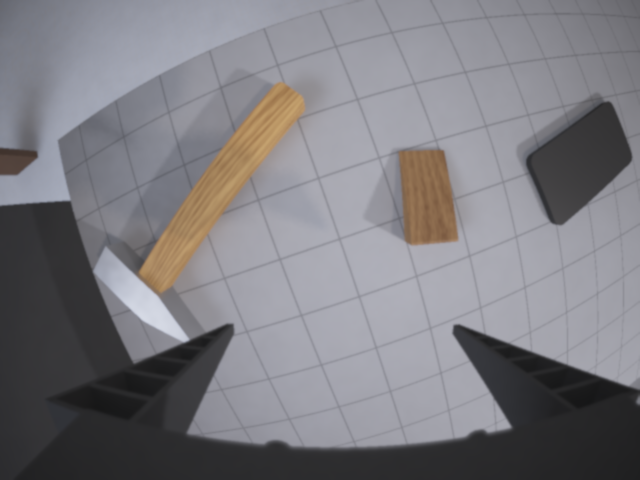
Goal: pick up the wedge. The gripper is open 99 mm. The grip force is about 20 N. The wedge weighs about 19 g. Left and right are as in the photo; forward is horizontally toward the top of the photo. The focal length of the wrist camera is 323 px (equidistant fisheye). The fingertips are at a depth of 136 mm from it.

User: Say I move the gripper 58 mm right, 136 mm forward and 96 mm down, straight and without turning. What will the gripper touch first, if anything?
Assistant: Nothing

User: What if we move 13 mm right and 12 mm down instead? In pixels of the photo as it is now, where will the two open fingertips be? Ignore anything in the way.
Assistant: (267, 319) and (467, 318)

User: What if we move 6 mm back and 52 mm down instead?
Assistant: (257, 304) and (420, 305)

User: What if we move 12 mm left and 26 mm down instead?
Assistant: (226, 307) and (414, 310)

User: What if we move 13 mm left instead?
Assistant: (206, 326) and (425, 330)
